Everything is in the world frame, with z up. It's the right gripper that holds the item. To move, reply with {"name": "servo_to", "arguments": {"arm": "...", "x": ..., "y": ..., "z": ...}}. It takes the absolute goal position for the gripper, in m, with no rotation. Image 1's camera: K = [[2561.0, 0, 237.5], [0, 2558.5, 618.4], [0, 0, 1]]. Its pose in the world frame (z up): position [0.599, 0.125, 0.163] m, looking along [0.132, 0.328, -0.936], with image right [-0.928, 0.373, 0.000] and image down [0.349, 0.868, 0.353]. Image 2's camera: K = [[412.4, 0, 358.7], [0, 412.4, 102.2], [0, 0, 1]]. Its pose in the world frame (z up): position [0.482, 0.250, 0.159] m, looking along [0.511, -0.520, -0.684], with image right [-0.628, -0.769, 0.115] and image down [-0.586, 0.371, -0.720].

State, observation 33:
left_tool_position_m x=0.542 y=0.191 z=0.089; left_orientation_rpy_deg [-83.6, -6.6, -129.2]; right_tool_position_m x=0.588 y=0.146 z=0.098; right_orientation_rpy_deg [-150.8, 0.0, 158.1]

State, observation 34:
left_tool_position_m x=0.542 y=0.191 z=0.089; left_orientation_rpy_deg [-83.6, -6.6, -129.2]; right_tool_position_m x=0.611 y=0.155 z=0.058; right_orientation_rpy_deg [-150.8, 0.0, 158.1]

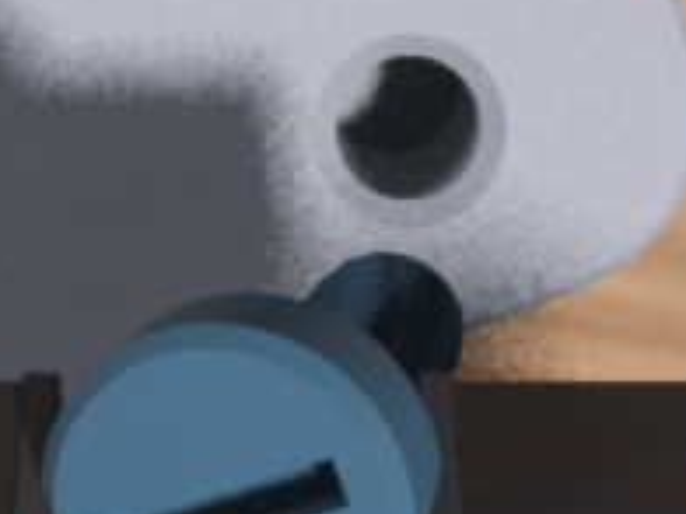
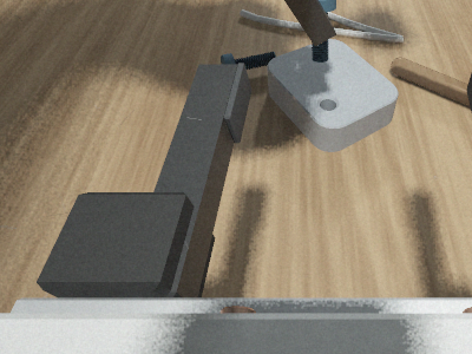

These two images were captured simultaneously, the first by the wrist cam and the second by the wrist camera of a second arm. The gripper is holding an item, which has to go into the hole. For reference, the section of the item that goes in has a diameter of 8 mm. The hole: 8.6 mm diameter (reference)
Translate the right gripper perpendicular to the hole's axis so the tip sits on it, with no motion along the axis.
{"name": "servo_to", "arguments": {"arm": "right", "x": 0.607, "y": 0.151, "z": 0.058}}
